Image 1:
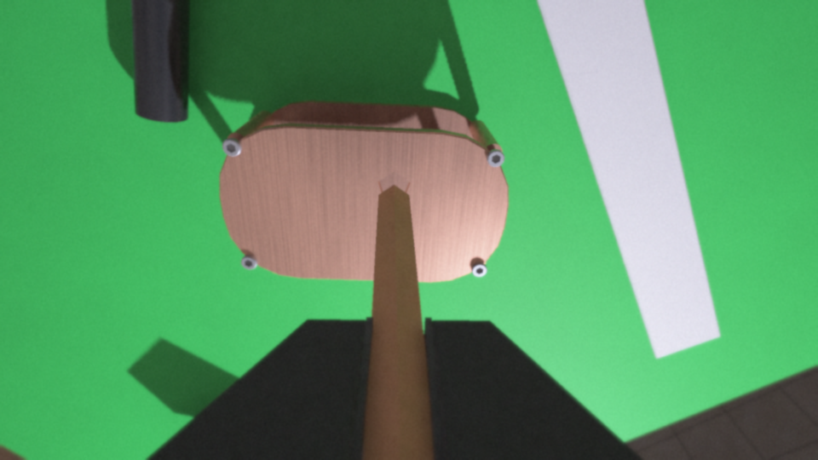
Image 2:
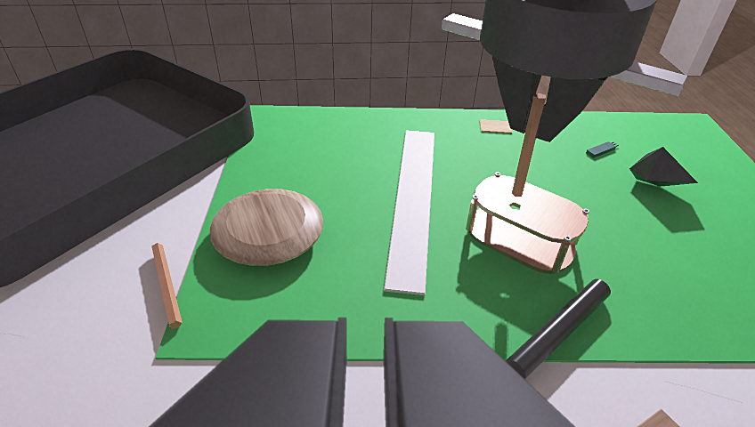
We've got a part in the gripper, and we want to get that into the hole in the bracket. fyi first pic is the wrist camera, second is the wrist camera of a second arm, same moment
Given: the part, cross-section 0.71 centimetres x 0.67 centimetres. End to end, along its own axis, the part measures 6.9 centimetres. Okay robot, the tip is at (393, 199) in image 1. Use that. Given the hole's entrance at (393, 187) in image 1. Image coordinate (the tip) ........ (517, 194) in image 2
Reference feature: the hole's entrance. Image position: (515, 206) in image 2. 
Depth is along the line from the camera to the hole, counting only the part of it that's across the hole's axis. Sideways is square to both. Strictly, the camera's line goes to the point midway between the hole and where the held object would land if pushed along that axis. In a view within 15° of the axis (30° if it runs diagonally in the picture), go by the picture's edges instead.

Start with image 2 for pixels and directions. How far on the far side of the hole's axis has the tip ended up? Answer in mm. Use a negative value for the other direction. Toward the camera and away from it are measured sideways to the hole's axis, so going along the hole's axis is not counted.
-1.4
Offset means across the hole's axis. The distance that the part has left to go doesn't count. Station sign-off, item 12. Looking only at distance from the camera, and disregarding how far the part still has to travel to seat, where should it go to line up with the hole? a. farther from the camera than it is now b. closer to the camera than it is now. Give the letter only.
a
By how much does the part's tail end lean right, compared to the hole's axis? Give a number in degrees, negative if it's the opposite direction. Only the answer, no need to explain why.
-1
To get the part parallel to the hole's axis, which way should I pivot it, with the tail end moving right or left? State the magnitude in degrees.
Right, 1°
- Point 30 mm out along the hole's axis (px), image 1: (391, 246)
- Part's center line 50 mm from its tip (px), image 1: (397, 359)
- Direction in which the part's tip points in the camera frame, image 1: [-0.04, -0.47, 0.88]
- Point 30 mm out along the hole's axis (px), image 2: (525, 169)
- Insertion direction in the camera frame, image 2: [-0.03, 0.75, 0.66]
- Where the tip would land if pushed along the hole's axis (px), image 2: (513, 207)
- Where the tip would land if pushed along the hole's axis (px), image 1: (394, 181)
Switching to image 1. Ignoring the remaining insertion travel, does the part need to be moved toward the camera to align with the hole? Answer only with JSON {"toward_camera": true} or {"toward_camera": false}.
{"toward_camera": false}
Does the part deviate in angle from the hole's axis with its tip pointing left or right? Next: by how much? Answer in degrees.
Left, 2°
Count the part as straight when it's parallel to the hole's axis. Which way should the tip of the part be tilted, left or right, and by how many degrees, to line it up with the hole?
Right, 2 degrees
